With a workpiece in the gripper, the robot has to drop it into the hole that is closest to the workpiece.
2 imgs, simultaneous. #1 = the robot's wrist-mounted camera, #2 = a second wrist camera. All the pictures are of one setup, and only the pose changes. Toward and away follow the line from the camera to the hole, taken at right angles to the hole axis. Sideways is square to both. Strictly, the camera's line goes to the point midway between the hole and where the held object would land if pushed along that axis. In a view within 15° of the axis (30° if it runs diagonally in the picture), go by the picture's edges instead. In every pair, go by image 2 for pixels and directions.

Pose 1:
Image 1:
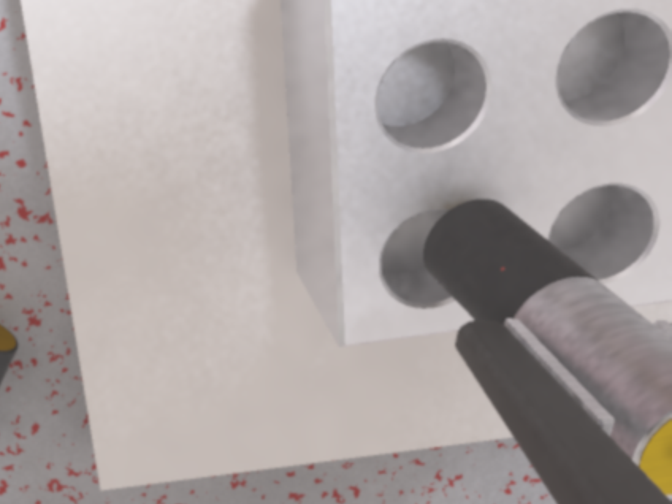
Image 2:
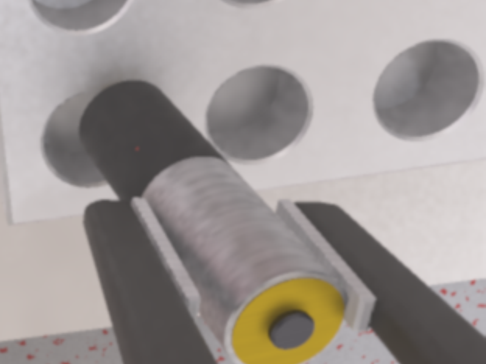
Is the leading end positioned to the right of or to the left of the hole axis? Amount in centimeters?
right, 0.5 cm
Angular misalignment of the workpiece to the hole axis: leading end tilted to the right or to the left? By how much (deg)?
left, 4 degrees
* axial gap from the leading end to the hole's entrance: 0.3 cm

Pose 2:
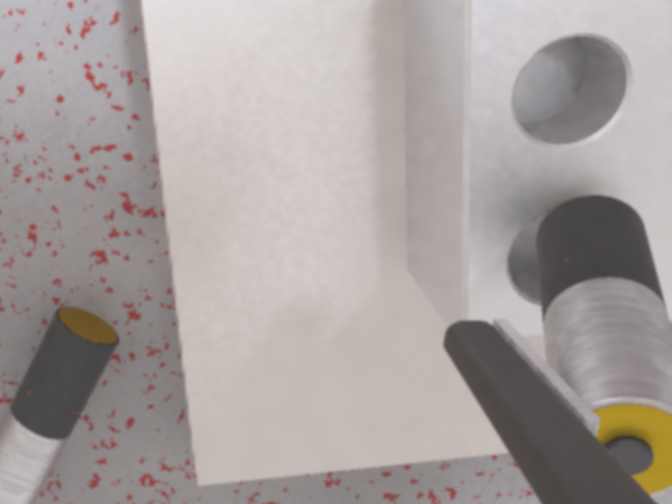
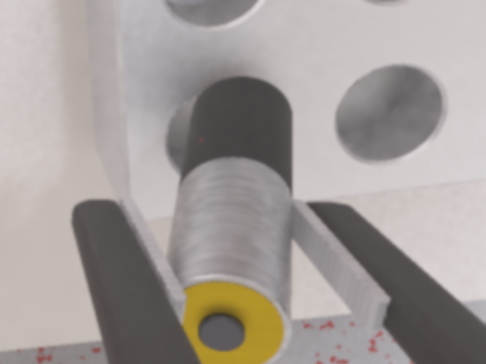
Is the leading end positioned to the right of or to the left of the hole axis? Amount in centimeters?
right, 0.2 cm
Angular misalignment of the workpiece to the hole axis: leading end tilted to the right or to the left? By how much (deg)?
right, 17 degrees
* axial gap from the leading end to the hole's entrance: 0.3 cm
